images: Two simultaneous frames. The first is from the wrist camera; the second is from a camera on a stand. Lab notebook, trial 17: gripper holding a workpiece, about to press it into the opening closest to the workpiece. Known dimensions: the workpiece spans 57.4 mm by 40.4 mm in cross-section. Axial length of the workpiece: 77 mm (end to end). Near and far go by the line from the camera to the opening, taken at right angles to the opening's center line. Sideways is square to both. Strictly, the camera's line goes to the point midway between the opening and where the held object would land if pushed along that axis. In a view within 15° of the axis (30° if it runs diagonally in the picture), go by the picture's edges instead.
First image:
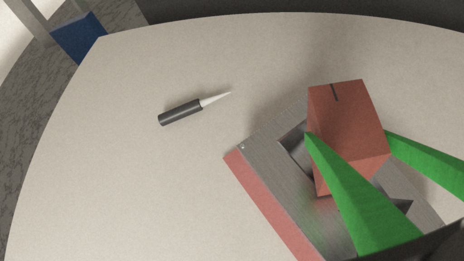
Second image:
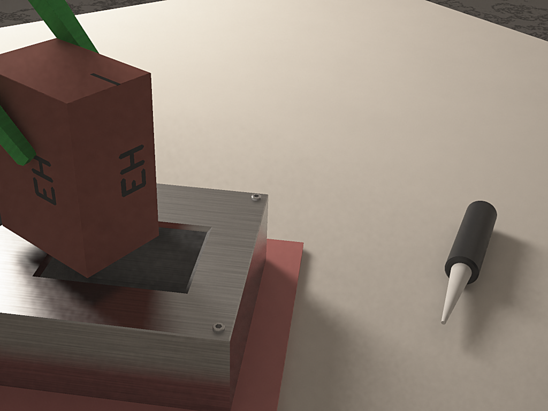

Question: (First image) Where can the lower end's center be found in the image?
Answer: x=333, y=162
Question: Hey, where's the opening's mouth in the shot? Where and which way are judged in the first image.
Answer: x=317, y=149
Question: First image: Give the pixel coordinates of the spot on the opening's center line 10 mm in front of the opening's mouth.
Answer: x=318, y=145
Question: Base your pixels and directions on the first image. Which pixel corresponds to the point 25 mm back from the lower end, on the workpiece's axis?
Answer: x=337, y=151
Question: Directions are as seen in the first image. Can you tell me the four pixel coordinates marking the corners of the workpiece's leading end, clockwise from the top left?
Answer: x=306, y=138, x=345, y=131, x=361, y=187, x=317, y=196
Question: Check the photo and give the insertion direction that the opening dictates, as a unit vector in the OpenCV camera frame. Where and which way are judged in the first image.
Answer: [0.23, 0.47, 0.85]
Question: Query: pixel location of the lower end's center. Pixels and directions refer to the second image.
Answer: x=80, y=231
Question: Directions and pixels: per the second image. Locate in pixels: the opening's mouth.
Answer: x=127, y=250
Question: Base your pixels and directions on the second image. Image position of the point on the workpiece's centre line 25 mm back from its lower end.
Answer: x=75, y=183
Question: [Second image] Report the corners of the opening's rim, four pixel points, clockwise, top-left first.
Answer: x=78, y=215, x=207, y=228, x=184, y=290, x=38, y=274
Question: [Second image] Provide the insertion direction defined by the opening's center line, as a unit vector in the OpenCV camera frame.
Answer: [-0.04, 0.85, 0.53]
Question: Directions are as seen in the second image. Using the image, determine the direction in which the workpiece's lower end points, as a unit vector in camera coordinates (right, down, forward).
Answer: [-0.05, 0.85, 0.53]
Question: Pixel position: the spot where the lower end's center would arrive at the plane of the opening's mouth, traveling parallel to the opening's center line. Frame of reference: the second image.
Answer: x=82, y=245
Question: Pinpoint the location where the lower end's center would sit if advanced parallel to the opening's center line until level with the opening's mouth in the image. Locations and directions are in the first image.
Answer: x=331, y=165
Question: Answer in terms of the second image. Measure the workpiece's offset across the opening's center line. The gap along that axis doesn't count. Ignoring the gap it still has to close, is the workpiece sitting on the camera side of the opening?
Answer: No
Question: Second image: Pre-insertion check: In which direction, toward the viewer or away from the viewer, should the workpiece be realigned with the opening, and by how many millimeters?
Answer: Toward the viewer, 8.0 mm
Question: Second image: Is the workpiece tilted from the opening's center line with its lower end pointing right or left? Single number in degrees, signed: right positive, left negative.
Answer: -1
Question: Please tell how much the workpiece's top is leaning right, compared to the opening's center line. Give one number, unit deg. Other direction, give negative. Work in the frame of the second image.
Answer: +1
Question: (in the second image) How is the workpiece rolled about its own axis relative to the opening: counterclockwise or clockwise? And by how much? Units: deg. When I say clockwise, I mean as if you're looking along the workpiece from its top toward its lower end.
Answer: 30 degrees clockwise
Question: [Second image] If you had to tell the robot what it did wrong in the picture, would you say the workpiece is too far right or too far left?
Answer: I'd say it's too far left.
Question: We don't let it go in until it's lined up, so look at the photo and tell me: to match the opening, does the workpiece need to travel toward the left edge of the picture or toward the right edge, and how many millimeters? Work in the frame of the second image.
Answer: Toward the right edge, 19.2 mm
